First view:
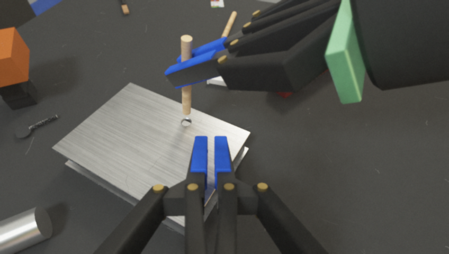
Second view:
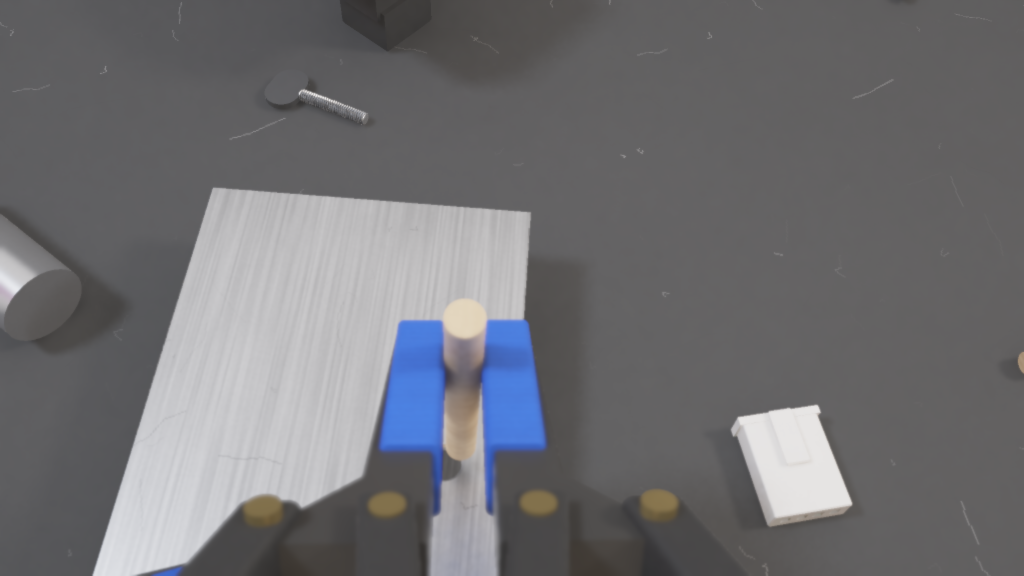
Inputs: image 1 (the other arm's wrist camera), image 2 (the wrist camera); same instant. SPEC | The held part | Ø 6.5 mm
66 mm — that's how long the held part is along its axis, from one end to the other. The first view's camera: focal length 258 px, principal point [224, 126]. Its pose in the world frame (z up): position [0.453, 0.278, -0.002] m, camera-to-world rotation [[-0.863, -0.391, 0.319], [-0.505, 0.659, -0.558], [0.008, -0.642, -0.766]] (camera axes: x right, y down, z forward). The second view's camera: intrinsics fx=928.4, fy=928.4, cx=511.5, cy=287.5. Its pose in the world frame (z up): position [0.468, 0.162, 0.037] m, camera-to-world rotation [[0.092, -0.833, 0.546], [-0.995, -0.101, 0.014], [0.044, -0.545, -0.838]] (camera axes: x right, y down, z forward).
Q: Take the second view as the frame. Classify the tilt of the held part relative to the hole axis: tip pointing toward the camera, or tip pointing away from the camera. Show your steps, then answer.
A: Tip at [460, 445]
50 mm back along its center line: [463, 357]
If it were straight, that would be at [460, 327]
The difference has a component of 28.9 px toward the camera
At about 5.15 px/mm, that's 28.9 / 5.15 = 5.6 mm
Its top leans asin(5.6 / 50) = 6° that way, so its tip points away from the camera
Final answer: away

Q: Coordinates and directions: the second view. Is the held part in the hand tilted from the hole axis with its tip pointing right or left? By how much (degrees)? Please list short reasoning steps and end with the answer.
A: Tip at [460, 445]
50 mm back along its center line: [463, 357]
If it were straight, that would be at [460, 327]
The difference has a component of 2.5 px right
At about 5.93 px/mm, that's 2.5 / 5.93 = 0.4 mm
Its top leans asin(0.4 / 50) = 0° that way
Final answer: 0°

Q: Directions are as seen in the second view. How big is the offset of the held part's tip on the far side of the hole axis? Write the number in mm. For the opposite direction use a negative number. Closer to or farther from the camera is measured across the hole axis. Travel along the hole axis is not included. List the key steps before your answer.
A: The second view: tip at [460, 445], hole at [444, 462]
The first view: tip at [186, 112], hole at [186, 121]
Let g be the gap along the axis, d the offset away from the second view's camera, and s the offset to the right in the second view
s ≈ 3.7 mm
In the second view it looks 3.4 mm out along the axis: 0.38 g + 0.92 d - 0.02 s = 3.4
In the first view it looks 7.6 mm out along the axis: 0.67 g + 0.42 d + 0.62 s = 7.6
Solving: g = 7.5 mm, d = 0.7 mm
Final answer: 0.7

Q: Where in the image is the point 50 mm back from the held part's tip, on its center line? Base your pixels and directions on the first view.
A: [186, 60]

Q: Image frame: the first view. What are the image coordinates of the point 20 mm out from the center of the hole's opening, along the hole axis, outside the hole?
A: [183, 104]

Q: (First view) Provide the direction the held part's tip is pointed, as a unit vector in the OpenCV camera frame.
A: [-0.12, 0.61, 0.78]

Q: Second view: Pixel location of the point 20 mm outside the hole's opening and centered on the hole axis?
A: [442, 424]

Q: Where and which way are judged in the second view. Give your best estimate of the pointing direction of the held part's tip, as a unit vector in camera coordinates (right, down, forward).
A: [-0.06, 0.45, 0.89]

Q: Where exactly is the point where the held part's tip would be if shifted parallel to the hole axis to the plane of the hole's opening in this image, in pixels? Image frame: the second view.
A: [460, 459]

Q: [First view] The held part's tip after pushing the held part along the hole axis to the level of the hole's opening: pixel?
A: [187, 118]
